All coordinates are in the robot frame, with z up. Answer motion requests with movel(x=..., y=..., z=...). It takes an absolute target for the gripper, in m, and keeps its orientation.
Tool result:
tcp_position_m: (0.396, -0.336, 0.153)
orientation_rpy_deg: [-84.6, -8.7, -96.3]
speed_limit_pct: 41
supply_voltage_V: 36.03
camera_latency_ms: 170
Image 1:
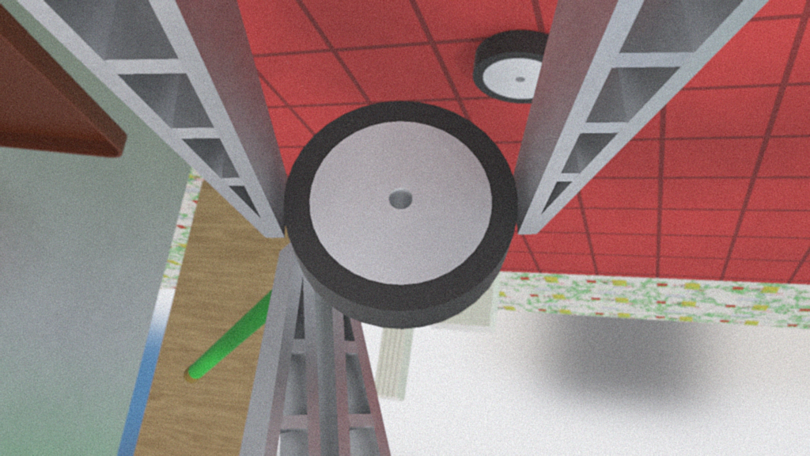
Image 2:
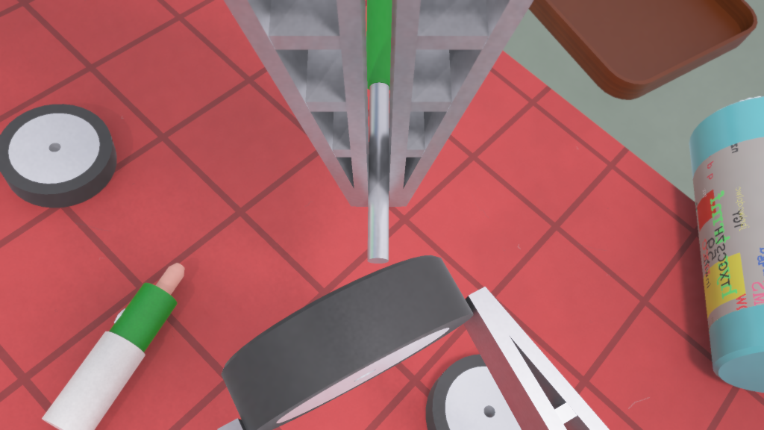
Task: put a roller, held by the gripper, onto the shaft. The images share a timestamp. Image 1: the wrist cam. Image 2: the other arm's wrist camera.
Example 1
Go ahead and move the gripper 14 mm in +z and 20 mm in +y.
movel(x=0.396, y=-0.316, z=0.167)
